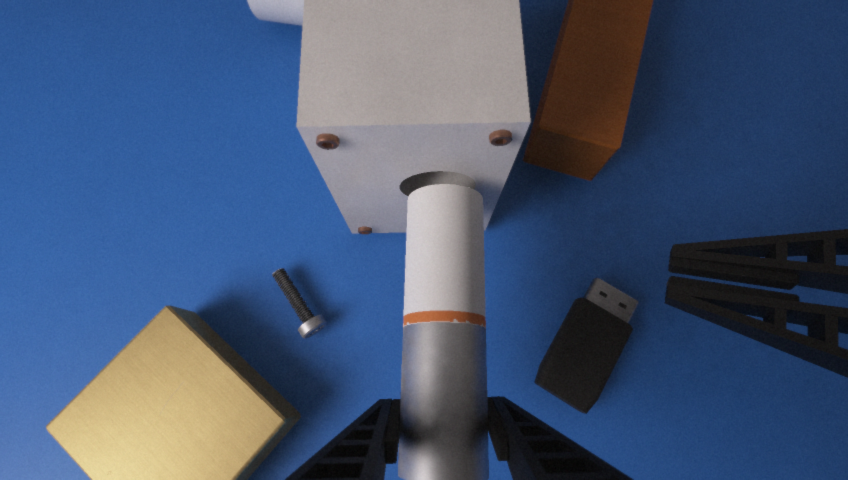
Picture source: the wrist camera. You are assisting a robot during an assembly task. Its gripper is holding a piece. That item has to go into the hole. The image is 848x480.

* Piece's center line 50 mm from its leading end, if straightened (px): (452, 386)
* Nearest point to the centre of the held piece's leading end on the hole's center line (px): (437, 199)
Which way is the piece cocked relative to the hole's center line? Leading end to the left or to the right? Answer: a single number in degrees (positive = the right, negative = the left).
2
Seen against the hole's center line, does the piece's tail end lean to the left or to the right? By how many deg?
Left, 2°
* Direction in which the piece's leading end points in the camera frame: [0.02, -0.94, 0.33]
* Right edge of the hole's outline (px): (475, 185)
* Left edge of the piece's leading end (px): (408, 199)
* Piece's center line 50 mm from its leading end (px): (443, 386)
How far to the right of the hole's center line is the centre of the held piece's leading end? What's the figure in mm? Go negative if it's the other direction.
2
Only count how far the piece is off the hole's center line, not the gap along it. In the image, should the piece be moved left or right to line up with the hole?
Left
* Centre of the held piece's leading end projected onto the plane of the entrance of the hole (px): (444, 187)
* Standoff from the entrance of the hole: 4 mm
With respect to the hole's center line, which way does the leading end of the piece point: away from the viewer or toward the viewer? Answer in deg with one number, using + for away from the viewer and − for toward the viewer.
3
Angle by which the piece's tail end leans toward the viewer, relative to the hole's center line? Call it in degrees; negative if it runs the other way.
3
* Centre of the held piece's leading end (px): (445, 199)
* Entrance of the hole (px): (437, 187)
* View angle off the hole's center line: 68°
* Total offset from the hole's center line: 2 mm
